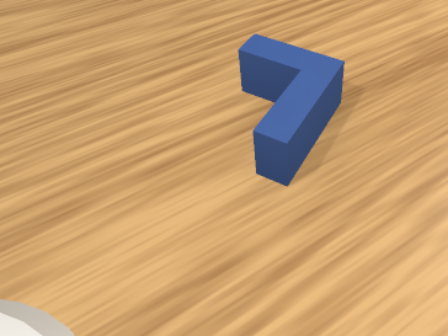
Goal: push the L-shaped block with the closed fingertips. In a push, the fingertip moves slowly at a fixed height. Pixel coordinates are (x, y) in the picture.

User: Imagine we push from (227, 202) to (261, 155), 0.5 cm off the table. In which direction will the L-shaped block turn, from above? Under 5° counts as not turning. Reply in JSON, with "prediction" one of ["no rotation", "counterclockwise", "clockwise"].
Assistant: {"prediction": "no rotation"}
